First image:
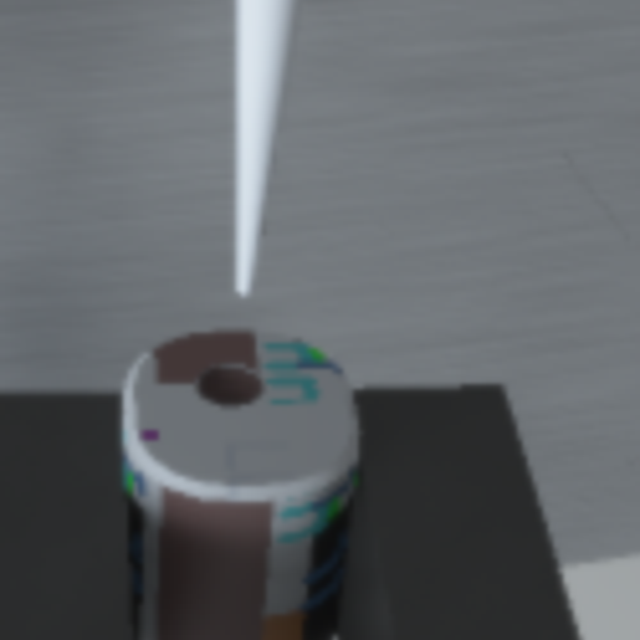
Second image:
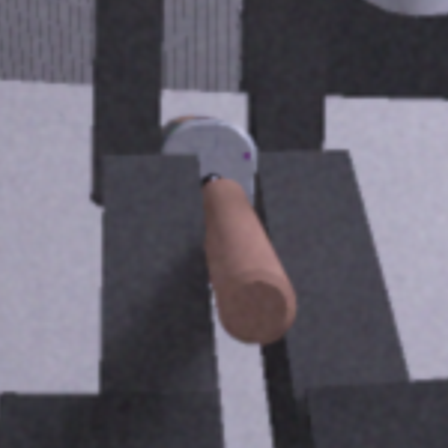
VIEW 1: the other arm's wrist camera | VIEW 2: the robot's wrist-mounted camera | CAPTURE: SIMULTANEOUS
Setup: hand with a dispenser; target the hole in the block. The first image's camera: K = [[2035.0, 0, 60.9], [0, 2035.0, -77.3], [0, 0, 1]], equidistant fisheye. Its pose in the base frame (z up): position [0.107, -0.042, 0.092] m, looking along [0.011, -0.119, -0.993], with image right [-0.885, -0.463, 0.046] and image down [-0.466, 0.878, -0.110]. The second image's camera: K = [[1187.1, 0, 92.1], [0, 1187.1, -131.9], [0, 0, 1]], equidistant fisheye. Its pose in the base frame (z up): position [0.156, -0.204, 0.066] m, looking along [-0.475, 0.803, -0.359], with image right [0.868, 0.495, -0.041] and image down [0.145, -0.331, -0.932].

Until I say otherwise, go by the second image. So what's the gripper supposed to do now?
Swing the dispenser's rear end 3° up in the image, pivoting on its tip. Shift the dispenser 0.5 mm right and 2.3 mm down in the image. Then slide it straight in.
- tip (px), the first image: (245, 290)
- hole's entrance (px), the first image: (229, 385)
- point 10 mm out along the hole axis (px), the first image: (235, 285)
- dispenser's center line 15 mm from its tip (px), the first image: (260, 119)
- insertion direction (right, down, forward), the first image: [0.00, 0.90, 0.43]
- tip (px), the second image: (214, 180)
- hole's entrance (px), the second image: (212, 187)
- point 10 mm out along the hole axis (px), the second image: (216, 192)
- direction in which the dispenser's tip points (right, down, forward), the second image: [0.06, 0.13, 0.99]
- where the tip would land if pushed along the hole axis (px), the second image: (210, 176)
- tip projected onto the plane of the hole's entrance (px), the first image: (238, 402)

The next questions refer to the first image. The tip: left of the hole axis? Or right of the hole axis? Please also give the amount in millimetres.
0.8 mm right
